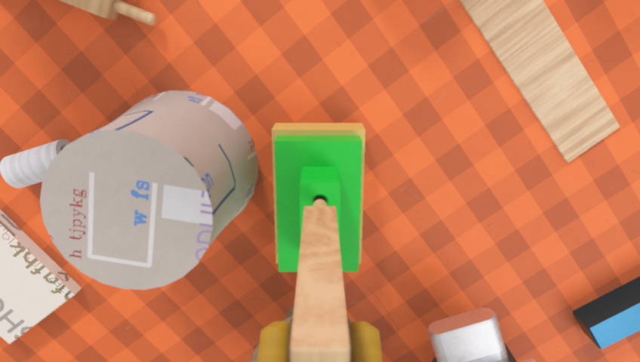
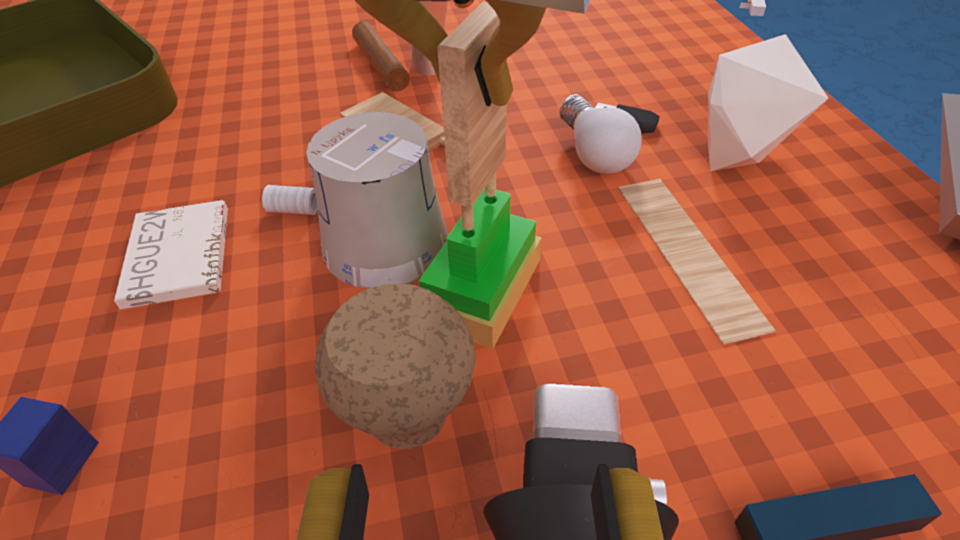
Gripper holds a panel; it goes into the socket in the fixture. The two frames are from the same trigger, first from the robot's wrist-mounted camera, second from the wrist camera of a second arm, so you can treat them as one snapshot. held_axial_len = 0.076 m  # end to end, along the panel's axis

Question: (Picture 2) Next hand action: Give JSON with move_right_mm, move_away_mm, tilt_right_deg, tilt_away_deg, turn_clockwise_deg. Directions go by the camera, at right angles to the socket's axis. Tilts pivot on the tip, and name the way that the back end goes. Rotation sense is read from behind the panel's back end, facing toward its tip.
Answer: {"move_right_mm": 0.0, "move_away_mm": 0.0, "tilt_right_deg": 0, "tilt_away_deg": 0, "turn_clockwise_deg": 0}
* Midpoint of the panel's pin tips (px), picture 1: (320, 236)
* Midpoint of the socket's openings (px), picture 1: (320, 233)
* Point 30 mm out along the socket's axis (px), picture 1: (320, 279)
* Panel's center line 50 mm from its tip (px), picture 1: (320, 333)
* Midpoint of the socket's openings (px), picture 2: (479, 215)
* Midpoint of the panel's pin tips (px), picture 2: (479, 210)
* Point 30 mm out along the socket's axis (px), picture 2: (477, 153)
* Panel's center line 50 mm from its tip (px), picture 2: (476, 98)
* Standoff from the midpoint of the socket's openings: 3 mm
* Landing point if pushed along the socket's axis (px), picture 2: (479, 215)
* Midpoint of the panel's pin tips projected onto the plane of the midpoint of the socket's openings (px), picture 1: (320, 233)
